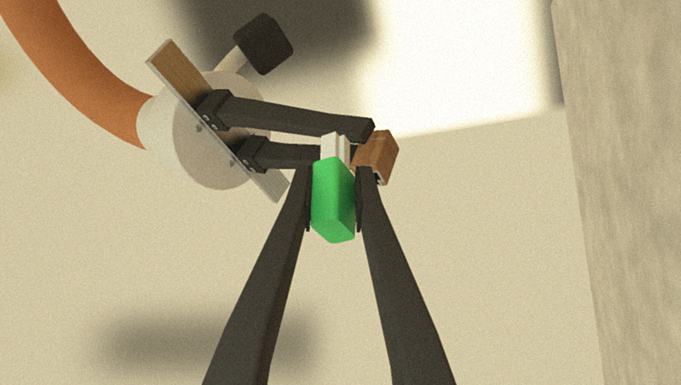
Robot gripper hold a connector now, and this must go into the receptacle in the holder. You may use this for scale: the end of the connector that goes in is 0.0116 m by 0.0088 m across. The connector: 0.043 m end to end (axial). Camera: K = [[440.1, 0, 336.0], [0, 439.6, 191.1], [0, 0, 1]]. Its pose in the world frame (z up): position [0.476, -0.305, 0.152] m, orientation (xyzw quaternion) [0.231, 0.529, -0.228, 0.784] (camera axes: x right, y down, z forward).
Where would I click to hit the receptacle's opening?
(368, 176)
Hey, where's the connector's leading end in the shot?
(335, 141)
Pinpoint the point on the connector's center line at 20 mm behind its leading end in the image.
(334, 180)
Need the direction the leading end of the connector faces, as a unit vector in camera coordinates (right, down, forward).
[0.01, -0.83, 0.56]
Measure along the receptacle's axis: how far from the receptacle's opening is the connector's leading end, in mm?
5.2 mm
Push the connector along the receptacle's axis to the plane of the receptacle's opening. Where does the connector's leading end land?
(339, 132)
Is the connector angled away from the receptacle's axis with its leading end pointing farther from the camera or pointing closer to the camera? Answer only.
farther
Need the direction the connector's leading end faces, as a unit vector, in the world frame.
[-0.09, -0.99, 0.07]
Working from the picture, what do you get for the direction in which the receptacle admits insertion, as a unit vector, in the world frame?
[0.00, -0.97, -0.23]
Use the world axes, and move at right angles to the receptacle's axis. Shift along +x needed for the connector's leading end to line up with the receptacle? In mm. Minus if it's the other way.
29.3
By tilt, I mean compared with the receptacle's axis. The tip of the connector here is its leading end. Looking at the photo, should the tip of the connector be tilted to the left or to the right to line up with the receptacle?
To the right.
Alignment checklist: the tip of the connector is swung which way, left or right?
left
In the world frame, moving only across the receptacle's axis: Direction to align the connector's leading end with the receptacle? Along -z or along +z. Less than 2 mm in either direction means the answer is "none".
-z
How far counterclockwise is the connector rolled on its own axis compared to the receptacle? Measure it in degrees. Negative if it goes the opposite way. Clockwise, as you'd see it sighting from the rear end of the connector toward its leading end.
0
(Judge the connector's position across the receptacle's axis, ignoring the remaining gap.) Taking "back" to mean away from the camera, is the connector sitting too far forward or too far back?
too far forward
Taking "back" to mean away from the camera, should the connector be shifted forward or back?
back
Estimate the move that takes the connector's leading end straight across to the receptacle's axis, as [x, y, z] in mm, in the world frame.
[29.3, 1.0, -4.2]
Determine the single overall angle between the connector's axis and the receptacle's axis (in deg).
19
